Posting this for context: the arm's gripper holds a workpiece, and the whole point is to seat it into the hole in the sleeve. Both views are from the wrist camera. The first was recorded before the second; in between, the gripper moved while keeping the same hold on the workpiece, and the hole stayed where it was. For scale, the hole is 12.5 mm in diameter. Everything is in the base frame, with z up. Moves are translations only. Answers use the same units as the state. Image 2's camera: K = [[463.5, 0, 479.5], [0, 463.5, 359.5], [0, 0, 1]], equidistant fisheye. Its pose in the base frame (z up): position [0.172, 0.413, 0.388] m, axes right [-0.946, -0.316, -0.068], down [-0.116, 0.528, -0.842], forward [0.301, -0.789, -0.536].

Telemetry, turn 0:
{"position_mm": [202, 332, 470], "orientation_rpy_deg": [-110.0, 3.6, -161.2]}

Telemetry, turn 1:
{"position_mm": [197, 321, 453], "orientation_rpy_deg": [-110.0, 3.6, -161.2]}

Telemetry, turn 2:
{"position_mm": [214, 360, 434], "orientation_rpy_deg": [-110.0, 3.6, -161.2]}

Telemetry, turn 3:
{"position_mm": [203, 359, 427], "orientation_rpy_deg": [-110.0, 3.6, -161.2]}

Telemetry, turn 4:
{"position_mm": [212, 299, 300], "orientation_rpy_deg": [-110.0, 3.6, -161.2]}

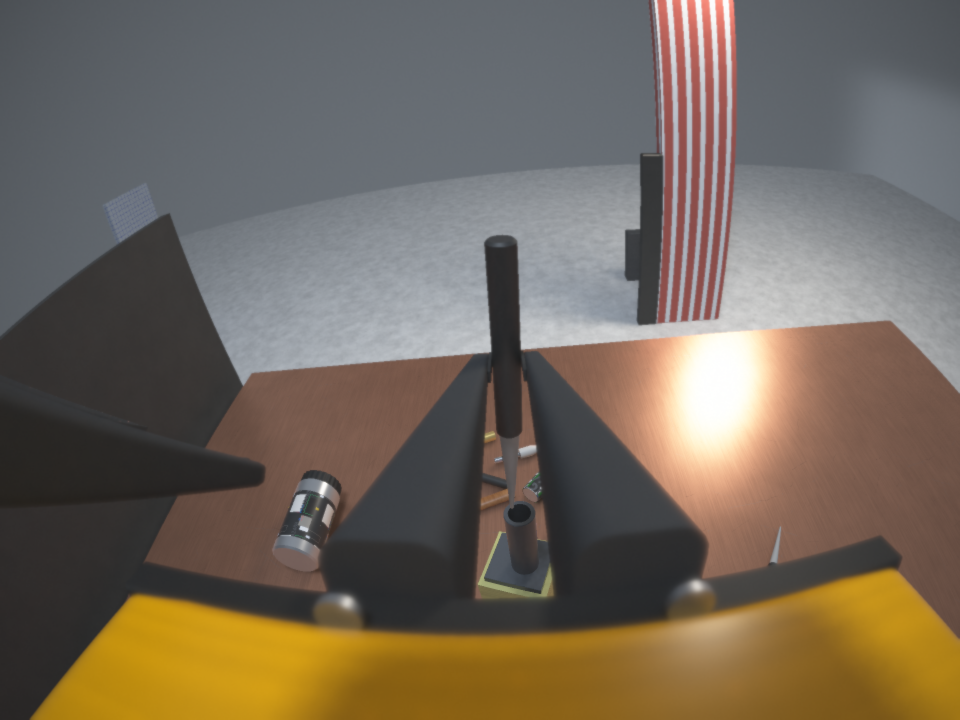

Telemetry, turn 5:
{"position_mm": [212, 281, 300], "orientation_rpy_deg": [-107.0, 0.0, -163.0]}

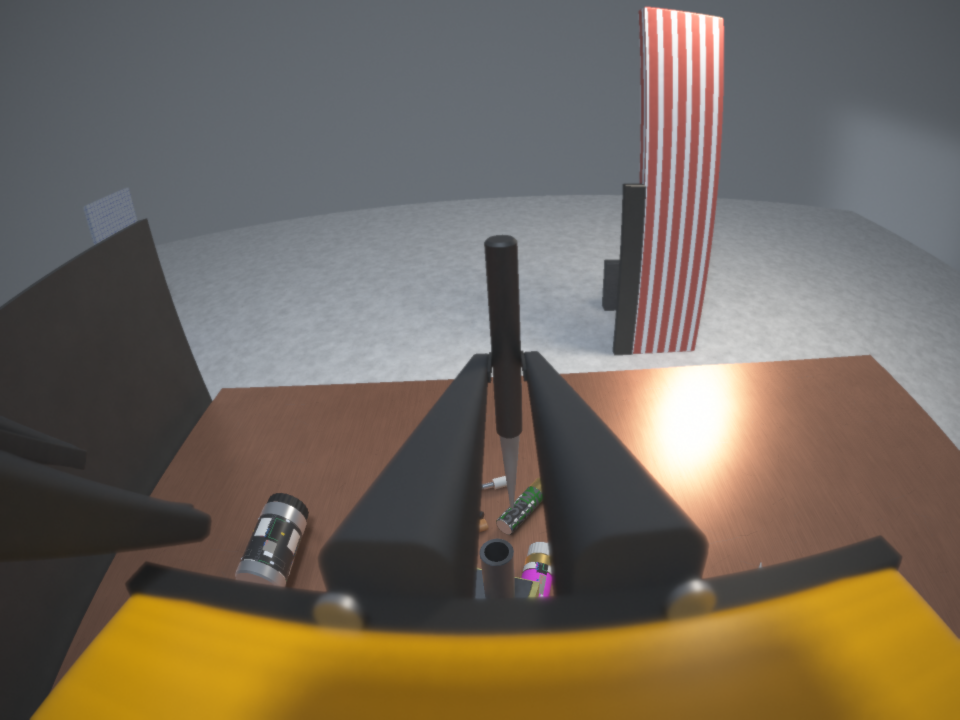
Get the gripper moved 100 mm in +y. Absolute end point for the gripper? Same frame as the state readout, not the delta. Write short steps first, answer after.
Now at [212, 281, 300]
Move by [0, 100, 0]
x: 212 + 0 = 212
y: 281 + 100 = 381
z: 300 + 0 = 300
=> [212, 381, 300]
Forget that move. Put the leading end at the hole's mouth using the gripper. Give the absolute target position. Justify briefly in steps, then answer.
Now at [212, 281, 300]
Move by [8, 3, -35]
x: 212 + 8 = 220
y: 281 + 3 = 284
z: 300 - 35 = 265
=> [220, 284, 265]
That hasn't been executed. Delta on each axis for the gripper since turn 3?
[9, -78, -127]
